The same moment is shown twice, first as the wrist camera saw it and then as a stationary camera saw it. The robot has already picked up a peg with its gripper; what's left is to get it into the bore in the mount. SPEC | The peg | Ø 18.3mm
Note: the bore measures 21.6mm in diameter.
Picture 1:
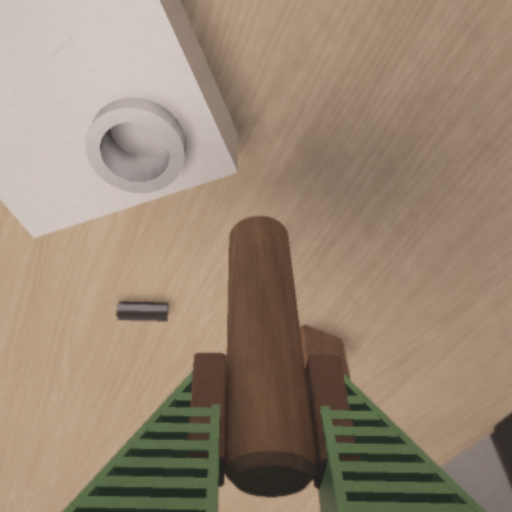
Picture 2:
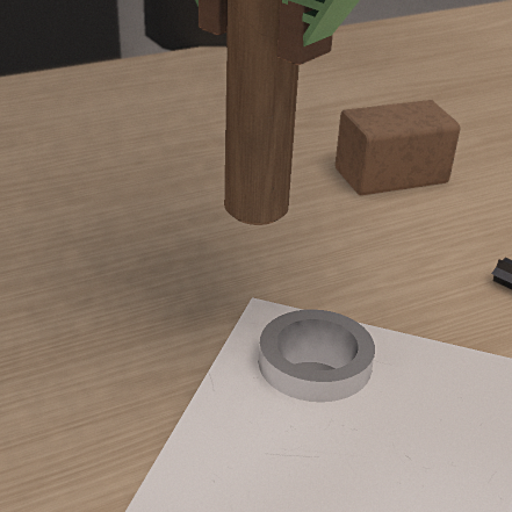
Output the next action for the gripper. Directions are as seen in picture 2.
Shift the peg 0.0195 m right and 0.0385 m closer to the camera. Then guide it straight in.
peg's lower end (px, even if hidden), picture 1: [258, 234]
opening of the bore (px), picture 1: [135, 153]
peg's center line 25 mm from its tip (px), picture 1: [261, 295]
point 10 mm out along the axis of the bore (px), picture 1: [129, 171]
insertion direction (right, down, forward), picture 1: [0.02, -0.64, 0.77]
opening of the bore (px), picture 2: [317, 343]
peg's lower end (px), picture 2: [256, 211]
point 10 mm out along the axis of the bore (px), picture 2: [320, 313]
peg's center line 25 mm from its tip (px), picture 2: [260, 127]
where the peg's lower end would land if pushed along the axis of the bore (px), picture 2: [254, 258]
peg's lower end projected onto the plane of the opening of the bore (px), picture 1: [256, 204]
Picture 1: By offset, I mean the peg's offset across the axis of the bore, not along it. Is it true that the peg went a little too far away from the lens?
Yes
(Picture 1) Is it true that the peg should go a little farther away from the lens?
No
